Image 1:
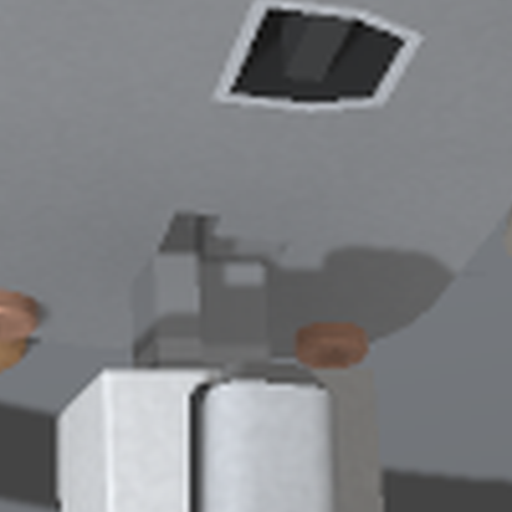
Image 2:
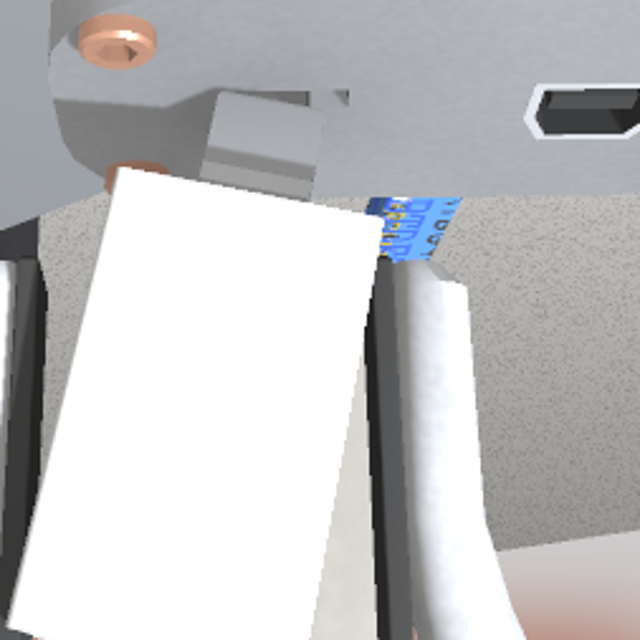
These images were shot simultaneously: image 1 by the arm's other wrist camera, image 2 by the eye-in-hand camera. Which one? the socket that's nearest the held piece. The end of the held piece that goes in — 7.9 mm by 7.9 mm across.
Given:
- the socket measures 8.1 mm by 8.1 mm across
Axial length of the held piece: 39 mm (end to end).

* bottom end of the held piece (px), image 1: (200, 266)
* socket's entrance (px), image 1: (223, 246)
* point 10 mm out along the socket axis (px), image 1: (224, 388)
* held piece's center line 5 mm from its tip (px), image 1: (204, 341)
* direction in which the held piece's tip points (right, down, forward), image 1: [-0.05, -0.97, 0.24]
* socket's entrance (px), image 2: (292, 114)
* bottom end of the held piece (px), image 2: (272, 117)
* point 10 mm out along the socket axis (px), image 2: (295, 238)
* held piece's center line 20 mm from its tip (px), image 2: (217, 379)
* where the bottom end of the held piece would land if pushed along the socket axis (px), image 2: (271, 107)
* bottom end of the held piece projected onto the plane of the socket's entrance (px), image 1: (200, 255)
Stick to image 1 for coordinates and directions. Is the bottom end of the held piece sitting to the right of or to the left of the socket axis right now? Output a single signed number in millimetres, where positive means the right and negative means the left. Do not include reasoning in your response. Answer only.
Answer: -2
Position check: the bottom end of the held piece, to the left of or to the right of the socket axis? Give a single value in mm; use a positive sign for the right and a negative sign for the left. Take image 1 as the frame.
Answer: -2
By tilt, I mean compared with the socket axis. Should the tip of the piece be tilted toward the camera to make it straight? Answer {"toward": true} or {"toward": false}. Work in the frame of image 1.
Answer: {"toward": false}
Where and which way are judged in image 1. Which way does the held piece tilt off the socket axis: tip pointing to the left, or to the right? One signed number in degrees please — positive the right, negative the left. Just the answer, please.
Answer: -3
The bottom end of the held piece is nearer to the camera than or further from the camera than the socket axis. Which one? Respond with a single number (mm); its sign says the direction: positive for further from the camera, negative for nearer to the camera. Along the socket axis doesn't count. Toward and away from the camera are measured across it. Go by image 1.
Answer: +1
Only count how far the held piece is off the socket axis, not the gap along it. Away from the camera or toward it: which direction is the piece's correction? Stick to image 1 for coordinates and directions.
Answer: Toward the camera.
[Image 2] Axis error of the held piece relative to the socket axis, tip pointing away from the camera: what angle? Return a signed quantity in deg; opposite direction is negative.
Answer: -5
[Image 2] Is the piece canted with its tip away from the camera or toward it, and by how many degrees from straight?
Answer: Tip toward the camera, 5°
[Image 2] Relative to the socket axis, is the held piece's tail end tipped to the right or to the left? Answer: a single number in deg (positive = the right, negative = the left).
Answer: -12
